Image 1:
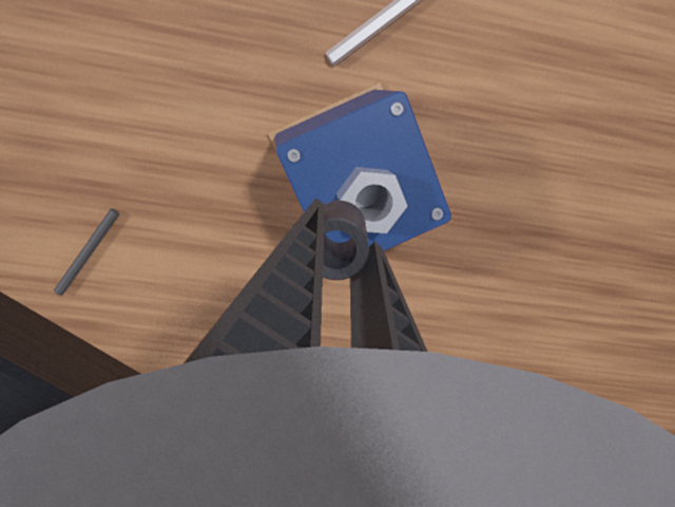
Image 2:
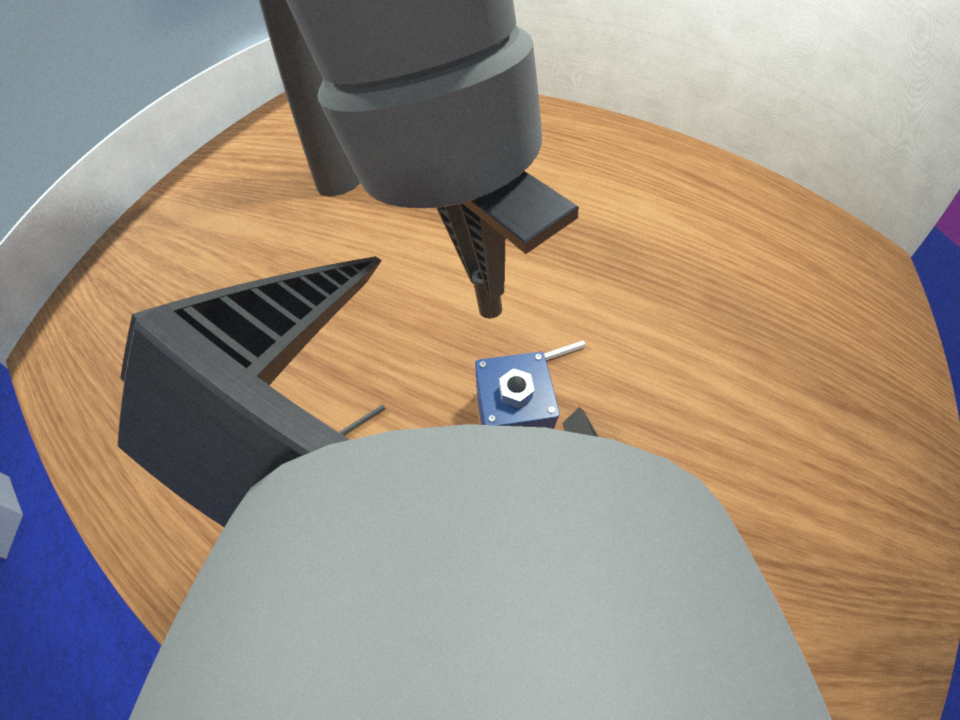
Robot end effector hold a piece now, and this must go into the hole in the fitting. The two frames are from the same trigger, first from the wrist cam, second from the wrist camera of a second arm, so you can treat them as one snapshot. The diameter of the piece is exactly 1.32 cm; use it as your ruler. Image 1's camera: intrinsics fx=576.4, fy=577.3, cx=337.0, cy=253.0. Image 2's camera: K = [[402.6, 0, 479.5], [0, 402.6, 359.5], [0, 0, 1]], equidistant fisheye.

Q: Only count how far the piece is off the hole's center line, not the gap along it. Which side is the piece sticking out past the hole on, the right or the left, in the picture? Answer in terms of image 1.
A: left
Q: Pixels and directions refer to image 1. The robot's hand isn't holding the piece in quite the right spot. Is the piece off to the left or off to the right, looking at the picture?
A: It's off to the left.
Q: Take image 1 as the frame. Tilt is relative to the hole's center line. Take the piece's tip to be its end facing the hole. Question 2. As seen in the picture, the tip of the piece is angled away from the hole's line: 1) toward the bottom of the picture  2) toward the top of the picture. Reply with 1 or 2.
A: 1
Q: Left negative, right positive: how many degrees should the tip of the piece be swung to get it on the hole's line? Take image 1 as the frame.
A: -8°
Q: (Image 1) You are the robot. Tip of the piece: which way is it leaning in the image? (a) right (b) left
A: a
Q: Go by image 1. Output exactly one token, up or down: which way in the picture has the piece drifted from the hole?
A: up
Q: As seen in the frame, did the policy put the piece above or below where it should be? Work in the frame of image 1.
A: Above
